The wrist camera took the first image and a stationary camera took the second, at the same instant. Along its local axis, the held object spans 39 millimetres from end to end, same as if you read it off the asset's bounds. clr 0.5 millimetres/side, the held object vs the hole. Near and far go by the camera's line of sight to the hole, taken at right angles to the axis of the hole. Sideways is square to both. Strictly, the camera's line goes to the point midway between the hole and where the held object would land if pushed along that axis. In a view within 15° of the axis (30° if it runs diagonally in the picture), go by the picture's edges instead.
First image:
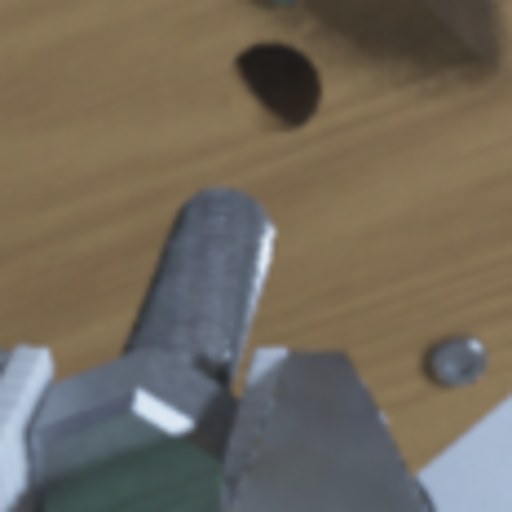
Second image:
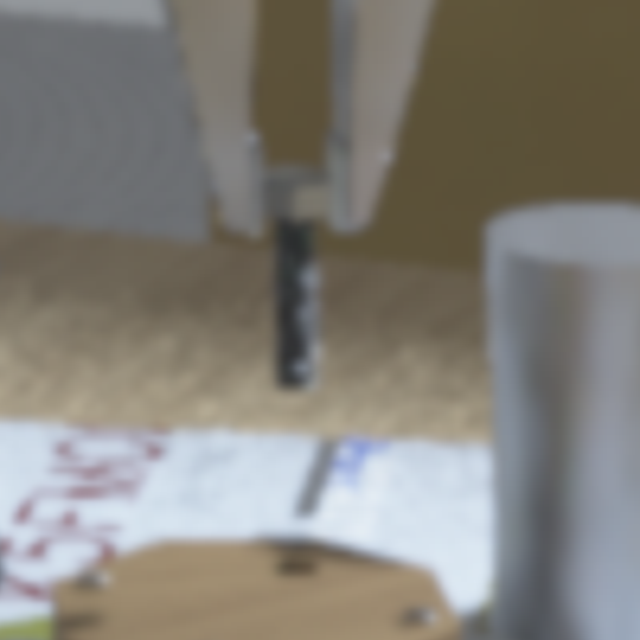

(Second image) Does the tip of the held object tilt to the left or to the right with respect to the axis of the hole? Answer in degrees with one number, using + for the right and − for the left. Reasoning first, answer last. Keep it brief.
Tip at (295, 386)
30 mm back along its center line: (294, 225)
If it were straight, that would be at (296, 225)
The difference has a component of 2.3 px to the left
At about 5.62 px/mm, that's 2.3 / 5.62 = 0.4 mm
Its tail end leans asin(0.4 / 30) = 1° that way, so its tip points to the right
=> 1

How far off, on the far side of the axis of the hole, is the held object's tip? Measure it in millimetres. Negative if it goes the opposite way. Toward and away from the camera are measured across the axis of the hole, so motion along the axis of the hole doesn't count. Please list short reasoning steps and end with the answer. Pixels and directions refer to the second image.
The second image: tip at (295, 386), hole at (295, 568)
The first image: tip at (224, 231), hole at (274, 88)
Let g be the gap along the axis, d the offset away from the second image's camera, and s the offset to the right in the second image
s ≈ -0.4 mm
In the second image it looks 32.5 mm out along the axis: 0.94 g + 0.34 d = 32.5
In the first image it looks 11.8 mm out along the axis: 0.36 g - 0.92 d - 0.17 s = 11.8
Solving: g = 34.3 mm, d = 0.7 mm
=> 0.7
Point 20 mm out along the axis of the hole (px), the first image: (250, 168)
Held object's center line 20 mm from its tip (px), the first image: (184, 349)
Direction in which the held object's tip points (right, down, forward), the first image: [-0.01, -0.54, 0.84]
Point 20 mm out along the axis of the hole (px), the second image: (296, 464)
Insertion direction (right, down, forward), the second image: [0.00, 0.97, 0.25]
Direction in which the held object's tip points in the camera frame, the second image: [0.01, 0.97, 0.25]
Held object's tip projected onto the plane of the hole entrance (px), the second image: (293, 567)
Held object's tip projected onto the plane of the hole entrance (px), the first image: (270, 81)
